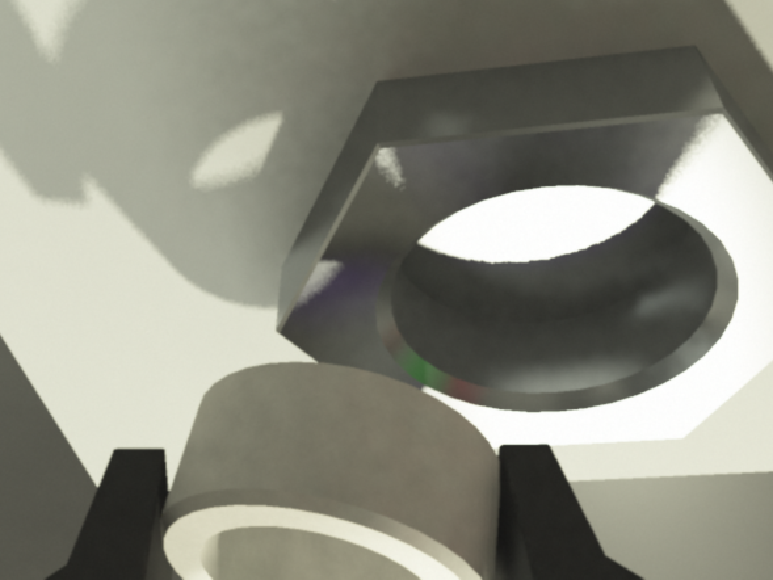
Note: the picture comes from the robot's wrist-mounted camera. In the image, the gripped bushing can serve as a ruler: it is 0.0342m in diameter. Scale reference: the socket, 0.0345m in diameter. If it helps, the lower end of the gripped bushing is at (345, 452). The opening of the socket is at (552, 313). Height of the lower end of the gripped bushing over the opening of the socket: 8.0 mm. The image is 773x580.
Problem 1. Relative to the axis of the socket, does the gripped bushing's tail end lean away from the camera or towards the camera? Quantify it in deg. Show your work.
Leading end at (345, 452)
10 mm back along its center line: (326, 542)
If it were straight, that would be at (343, 542)
The difference has a component of 1.0 px away from the camera
At about 4.76 px/mm, that's 1.0 / 4.76 = 0.2 mm
Its tail end leans asin(0.2 / 10) = 1° that way, so its leading end points towards the camera
Answer: Away, 1°
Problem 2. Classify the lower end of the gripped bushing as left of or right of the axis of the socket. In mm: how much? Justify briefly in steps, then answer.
Leading end at (345, 452), socket at (552, 313)
Gap along the axis ≈ 8.0 mm
Pushed straight in, it lands at (346, 389)
Its miss has a component of 210.5 px left
Scale that way ≈ 8.96 px/mm
Offset = 210.5 / 8.96 = 23.5 mm
Answer: Left, 23.5 mm
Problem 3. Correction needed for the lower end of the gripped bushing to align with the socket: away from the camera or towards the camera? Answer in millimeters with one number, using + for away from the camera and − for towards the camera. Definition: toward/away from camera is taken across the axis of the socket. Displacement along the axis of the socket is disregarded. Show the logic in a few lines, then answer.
Leading end at (345, 452), socket at (552, 313)
Gap along the axis ≈ 8.0 mm
Pushed straight in, it lands at (346, 389)
Its miss has a component of 67.1 px away from the camera
Scale that way ≈ 5.38 px/mm
Offset = 67.1 / 5.38 = 12.5 mm
Answer: -12.5
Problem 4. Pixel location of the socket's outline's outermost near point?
(557, 199)
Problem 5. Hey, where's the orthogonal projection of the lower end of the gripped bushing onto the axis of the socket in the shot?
(565, 378)
